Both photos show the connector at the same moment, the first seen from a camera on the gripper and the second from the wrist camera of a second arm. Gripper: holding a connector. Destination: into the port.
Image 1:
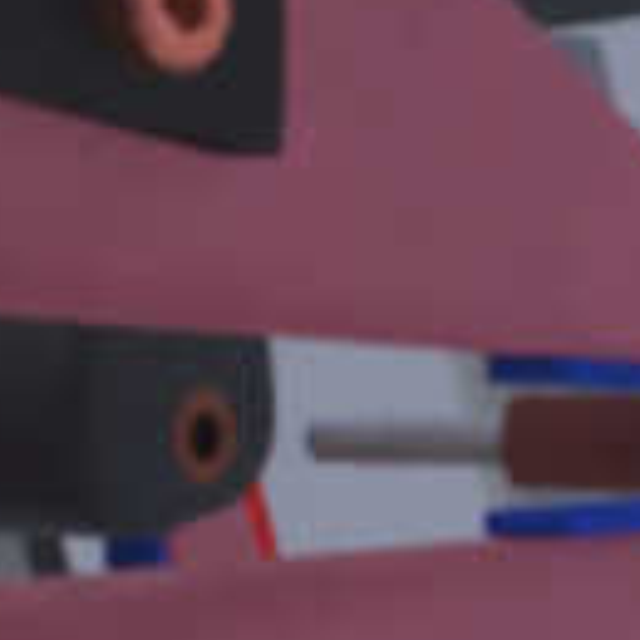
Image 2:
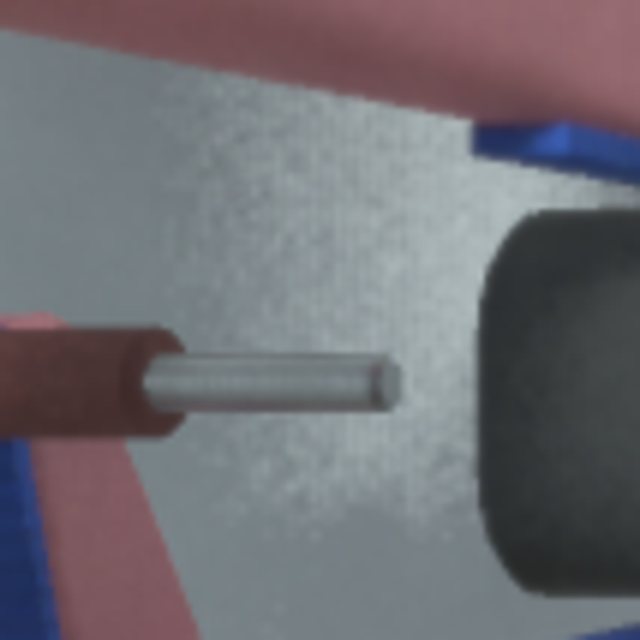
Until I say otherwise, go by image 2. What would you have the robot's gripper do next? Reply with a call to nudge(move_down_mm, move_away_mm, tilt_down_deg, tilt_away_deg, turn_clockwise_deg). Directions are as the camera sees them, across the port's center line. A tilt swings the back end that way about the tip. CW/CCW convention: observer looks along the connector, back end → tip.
nudge(0.1, 0.0, 0, 0, 0)
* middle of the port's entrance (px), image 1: [205, 436]
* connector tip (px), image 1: [313, 438]
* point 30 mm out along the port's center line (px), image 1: [550, 442]
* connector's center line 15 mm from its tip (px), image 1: [487, 441]
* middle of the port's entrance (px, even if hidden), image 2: [524, 383]
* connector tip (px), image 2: [392, 383]
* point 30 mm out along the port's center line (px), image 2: [126, 383]
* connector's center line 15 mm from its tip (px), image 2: [195, 383]
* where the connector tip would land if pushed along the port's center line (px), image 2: [524, 383]
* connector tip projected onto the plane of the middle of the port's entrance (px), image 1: [205, 436]
